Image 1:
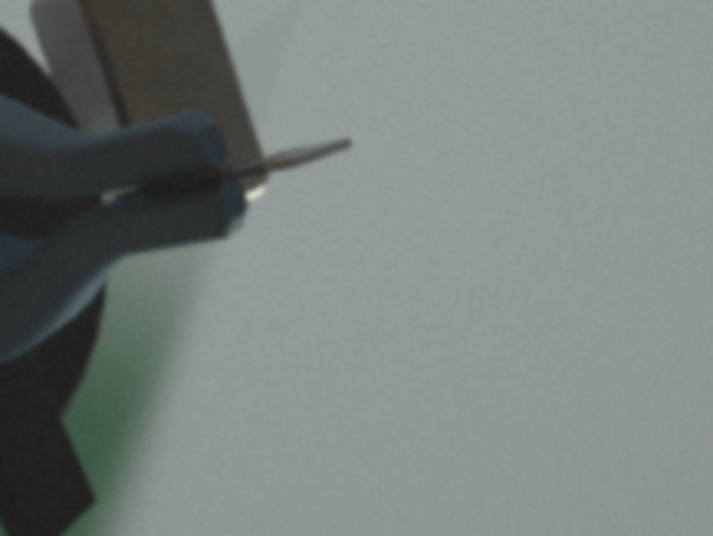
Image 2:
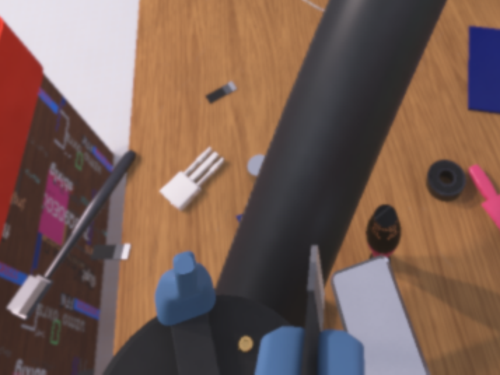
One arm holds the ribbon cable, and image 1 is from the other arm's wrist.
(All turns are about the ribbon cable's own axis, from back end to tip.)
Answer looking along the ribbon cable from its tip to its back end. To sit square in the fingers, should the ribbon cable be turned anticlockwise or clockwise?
Anticlockwise
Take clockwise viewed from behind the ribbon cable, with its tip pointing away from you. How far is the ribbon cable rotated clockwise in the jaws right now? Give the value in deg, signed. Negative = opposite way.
-10.6
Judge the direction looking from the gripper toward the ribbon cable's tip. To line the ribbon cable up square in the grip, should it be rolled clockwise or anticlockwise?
Clockwise
